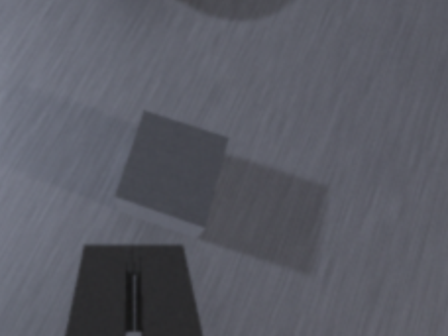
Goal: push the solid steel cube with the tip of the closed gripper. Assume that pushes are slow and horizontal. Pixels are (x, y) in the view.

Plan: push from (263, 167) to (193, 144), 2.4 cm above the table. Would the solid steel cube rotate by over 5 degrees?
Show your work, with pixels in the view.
In the view, it goes mostly left.
The center of mass is at (170, 175).
The push's line passes above the center of mass.
Pushing left, above the center of mass, turns it counterclockwise.
Answer: Yes
